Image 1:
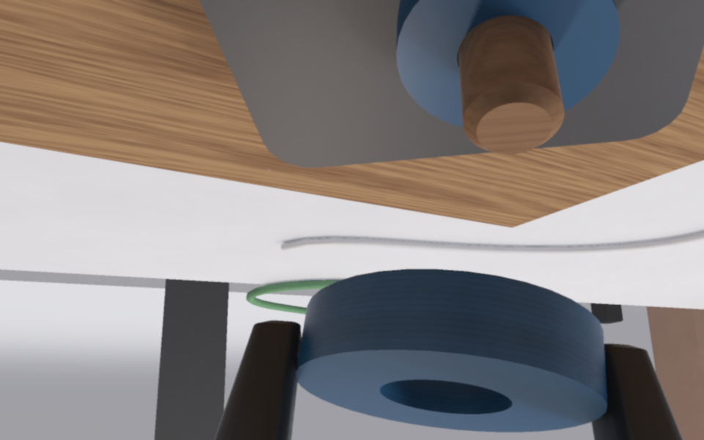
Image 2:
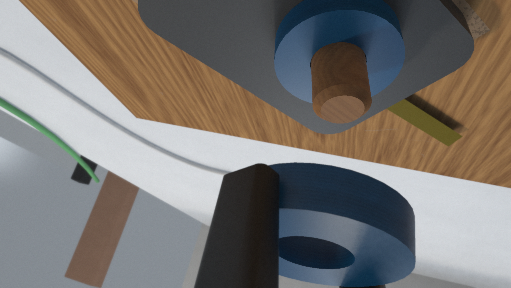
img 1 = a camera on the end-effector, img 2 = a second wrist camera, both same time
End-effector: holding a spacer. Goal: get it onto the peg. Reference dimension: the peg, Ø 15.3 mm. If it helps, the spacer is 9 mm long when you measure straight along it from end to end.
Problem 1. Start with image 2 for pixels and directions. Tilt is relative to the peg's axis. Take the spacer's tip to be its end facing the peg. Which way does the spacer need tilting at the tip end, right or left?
Left

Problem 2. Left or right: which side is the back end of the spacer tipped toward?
Left

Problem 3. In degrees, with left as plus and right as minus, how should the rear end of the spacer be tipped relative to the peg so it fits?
-9°

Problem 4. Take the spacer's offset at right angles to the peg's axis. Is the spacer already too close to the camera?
Yes

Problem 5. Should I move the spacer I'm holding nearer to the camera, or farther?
I should move it farther.

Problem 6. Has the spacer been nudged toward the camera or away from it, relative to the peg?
Toward it

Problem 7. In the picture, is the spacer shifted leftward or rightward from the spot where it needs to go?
It's shifted leftward.
